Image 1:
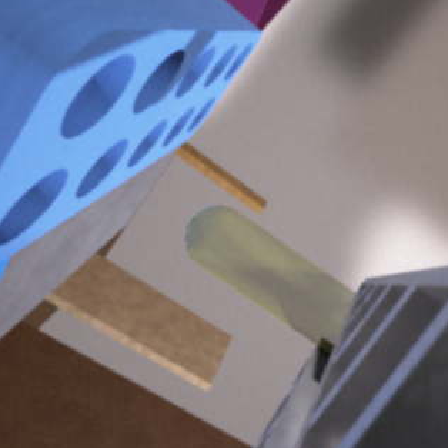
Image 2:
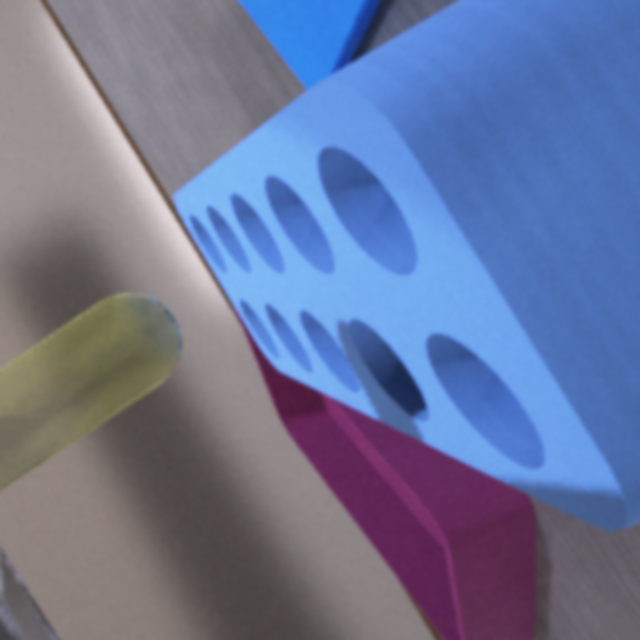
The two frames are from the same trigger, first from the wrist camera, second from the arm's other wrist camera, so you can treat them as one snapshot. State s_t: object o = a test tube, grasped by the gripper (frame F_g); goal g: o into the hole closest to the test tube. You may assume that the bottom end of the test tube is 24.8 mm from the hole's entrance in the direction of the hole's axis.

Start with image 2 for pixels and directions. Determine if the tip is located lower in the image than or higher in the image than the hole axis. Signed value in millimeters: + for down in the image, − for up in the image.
3.2
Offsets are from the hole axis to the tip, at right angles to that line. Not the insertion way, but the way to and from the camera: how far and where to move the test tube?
1.2 mm farther from the camera
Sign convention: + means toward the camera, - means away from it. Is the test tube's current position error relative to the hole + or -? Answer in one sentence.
The error is +.
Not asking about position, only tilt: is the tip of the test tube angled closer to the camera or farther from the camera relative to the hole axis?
farther
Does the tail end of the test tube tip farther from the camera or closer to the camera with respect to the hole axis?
closer
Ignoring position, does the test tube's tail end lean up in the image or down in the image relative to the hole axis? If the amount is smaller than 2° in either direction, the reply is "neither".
down
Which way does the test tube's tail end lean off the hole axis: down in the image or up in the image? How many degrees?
down, 6°
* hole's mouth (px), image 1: (103, 168)
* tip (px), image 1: (192, 219)
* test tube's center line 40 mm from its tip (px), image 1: (316, 304)
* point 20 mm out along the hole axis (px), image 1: (172, 215)
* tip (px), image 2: (170, 315)
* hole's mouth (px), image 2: (298, 224)
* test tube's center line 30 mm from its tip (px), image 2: (24, 413)
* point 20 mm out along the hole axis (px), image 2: (185, 285)
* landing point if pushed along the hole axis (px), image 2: (310, 240)
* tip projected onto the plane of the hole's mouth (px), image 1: (106, 160)
